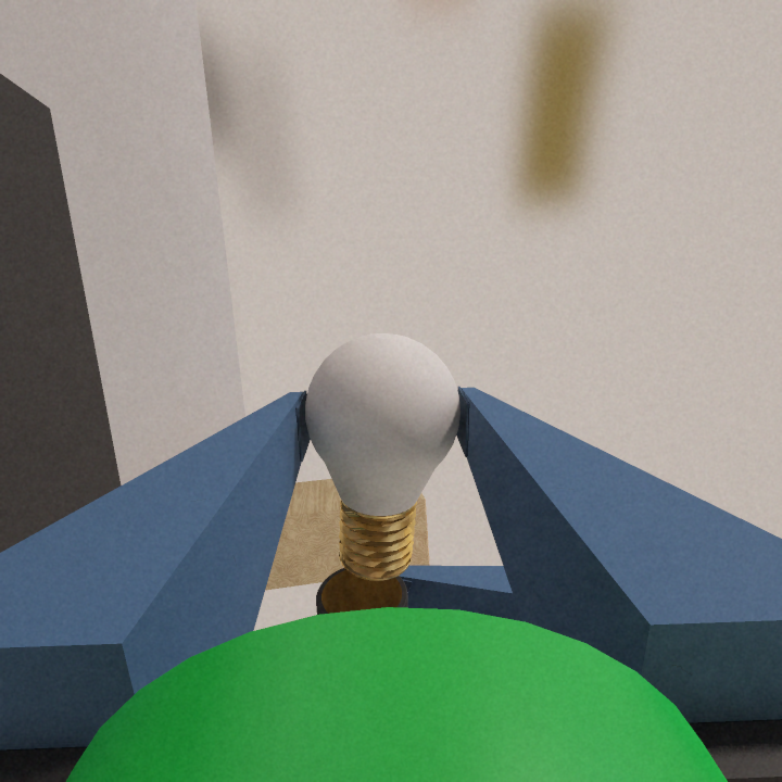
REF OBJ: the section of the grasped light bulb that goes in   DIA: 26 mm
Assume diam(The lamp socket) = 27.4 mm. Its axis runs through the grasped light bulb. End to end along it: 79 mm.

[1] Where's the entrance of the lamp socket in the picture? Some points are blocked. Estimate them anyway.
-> [362, 593]
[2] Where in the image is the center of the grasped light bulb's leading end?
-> [375, 556]
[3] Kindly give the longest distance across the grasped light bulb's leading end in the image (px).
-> 67 px
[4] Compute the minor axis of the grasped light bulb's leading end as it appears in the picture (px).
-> 45 px
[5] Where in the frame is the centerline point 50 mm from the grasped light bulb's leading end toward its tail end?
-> [382, 426]
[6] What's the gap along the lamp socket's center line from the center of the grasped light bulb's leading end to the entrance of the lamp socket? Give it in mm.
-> 8.7 mm
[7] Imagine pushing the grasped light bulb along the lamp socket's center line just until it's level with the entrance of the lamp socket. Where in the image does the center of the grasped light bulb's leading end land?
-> [376, 577]
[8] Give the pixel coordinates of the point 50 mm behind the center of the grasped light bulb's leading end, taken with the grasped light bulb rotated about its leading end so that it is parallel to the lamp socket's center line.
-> [371, 423]
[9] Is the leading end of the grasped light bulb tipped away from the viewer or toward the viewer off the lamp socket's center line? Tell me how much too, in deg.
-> away, 2.9 degrees
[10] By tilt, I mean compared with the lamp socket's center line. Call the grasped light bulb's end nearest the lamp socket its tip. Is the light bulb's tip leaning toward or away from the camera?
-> It's leaning away from the camera.
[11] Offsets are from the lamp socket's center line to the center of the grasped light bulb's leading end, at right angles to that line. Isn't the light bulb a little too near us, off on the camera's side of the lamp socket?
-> No
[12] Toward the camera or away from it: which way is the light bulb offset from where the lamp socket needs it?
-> Away
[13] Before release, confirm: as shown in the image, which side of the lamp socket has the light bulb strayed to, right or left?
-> Right
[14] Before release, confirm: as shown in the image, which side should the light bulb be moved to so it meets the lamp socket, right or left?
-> Left
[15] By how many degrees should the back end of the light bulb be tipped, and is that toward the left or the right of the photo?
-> 3.9°, toward the left.
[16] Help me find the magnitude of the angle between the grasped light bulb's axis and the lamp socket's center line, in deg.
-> 4.9 degrees
